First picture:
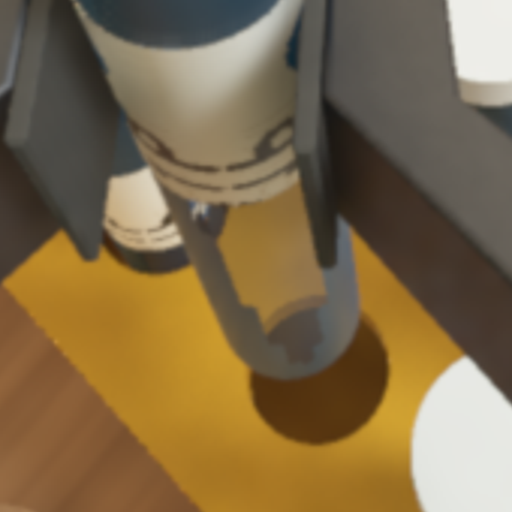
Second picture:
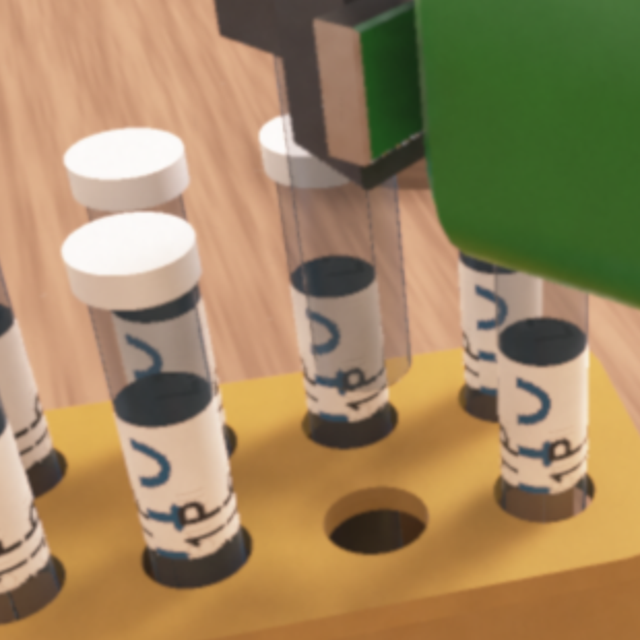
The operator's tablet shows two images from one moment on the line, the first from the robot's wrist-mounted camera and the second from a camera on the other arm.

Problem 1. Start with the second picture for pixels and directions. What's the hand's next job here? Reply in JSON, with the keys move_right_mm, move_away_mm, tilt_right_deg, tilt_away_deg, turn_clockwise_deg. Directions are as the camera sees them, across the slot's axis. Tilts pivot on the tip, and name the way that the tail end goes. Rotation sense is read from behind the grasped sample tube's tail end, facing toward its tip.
{"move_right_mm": -0.9, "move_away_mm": 1.6, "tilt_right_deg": 0, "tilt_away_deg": 0, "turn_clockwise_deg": 0}
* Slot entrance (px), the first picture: (317, 368)
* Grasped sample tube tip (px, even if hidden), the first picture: (290, 307)
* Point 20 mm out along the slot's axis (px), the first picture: (306, 329)
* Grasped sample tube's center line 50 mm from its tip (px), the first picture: (244, 147)
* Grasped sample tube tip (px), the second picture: (364, 368)
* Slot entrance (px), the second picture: (376, 519)
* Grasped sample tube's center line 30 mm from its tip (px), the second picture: (347, 214)
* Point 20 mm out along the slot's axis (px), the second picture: (367, 436)
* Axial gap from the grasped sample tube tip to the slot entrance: 36.2 mm
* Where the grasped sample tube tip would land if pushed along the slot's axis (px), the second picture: (381, 524)
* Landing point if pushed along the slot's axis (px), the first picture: (312, 380)
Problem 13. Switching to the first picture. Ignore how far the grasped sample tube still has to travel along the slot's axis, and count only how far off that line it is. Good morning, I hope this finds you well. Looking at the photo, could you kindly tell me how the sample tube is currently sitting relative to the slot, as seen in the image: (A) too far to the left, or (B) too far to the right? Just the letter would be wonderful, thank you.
A
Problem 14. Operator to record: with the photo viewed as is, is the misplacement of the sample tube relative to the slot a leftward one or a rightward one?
Leftward
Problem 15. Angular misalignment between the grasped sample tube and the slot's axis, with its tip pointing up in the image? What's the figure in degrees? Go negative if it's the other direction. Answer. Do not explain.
0
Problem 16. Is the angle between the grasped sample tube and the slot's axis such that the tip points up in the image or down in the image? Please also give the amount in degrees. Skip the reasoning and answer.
0 degrees
